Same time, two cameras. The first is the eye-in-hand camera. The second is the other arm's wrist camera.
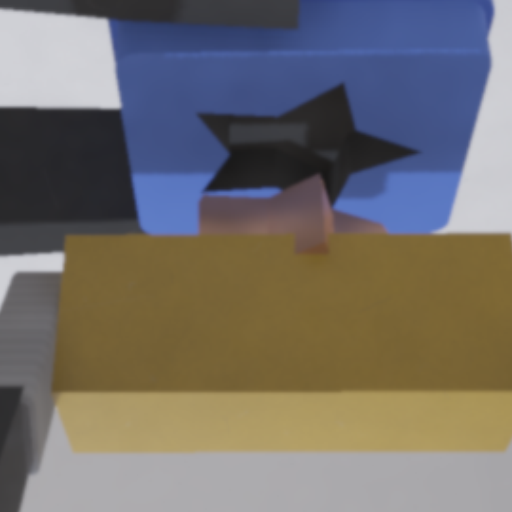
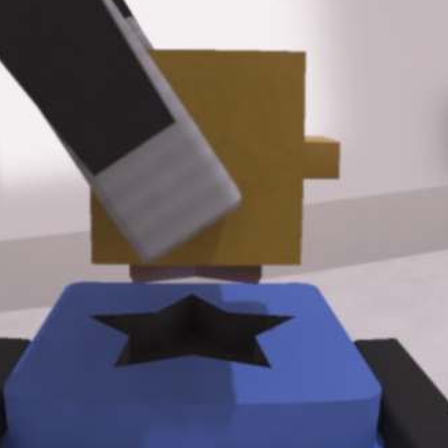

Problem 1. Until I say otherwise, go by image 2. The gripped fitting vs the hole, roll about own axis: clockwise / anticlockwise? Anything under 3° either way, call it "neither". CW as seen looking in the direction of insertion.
neither

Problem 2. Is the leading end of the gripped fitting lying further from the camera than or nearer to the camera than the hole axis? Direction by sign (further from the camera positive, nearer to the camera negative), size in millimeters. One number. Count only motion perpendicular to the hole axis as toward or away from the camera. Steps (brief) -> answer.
Image 2: leading end at (195, 262), hole at (192, 329)
Image 1: leading end at (284, 224), hole at (298, 153)
Let g be the gap along the axis, d the offset away from image 2's camera, and s the offset to the right in image 2
s ≈ 0.5 mm
In image 2 it looks 10.0 mm out along the axis: 0.93 g + 0.36 d = 10.0
In image 1 it looks -2.4 mm across the axis (right is positive): 1.0 d - 0.06 s = -2.4
Solving: g = 11.7 mm, d = -2.4 mm
So: -2.4

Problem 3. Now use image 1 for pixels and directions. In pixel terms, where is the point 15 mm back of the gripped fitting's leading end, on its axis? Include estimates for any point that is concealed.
(287, 321)

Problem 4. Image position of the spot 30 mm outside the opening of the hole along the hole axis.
(306, 343)

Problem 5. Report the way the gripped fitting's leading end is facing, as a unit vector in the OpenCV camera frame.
[0.01, -0.81, 0.58]

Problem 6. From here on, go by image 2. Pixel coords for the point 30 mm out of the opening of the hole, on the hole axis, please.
(193, 137)

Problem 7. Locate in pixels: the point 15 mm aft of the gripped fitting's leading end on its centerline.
(196, 161)

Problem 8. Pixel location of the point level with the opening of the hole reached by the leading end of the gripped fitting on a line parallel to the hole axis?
(195, 335)

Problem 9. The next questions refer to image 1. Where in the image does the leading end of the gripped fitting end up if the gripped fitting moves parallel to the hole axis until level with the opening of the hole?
(281, 155)
